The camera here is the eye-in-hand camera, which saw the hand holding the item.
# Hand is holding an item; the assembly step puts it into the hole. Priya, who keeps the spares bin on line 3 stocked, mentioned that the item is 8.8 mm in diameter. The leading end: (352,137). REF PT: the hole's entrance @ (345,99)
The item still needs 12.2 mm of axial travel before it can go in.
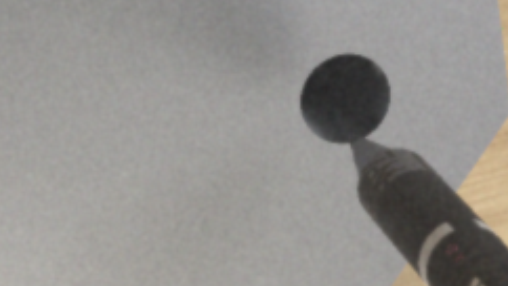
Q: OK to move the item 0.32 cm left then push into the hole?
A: Not yet. That move goes the wrong way. Move the item 0.32 cm right. Then push it straight in.

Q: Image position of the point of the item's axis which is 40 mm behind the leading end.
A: (466,265)

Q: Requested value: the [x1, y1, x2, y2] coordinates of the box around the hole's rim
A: [300, 53, 390, 143]

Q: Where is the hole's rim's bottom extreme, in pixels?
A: (349,143)

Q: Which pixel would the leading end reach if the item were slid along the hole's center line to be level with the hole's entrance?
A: (321,103)
